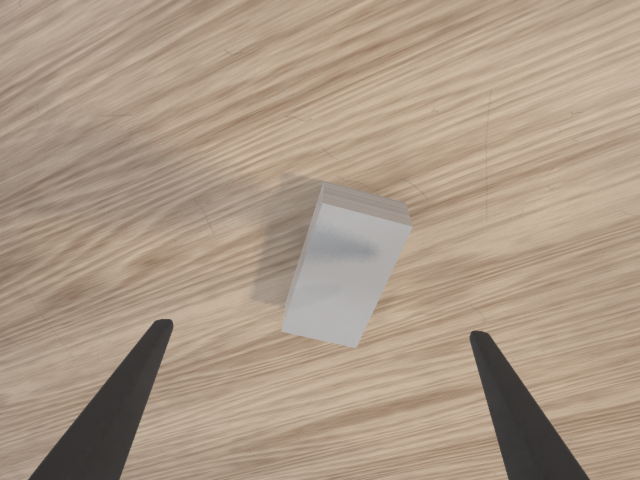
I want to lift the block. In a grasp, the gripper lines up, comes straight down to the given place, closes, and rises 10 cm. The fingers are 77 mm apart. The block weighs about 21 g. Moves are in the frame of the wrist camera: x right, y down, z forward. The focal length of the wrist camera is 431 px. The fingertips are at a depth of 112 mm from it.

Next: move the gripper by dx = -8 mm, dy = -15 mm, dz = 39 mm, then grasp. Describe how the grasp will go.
It's held firmly, and lifts cleanly.

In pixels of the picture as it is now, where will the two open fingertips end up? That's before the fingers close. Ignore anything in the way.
(189, 260) and (409, 268)

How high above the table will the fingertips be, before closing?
5 mm

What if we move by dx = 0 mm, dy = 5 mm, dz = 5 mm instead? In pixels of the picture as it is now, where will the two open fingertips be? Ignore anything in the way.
(179, 339) and (463, 350)

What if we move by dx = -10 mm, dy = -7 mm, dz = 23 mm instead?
(165, 286) and (412, 295)
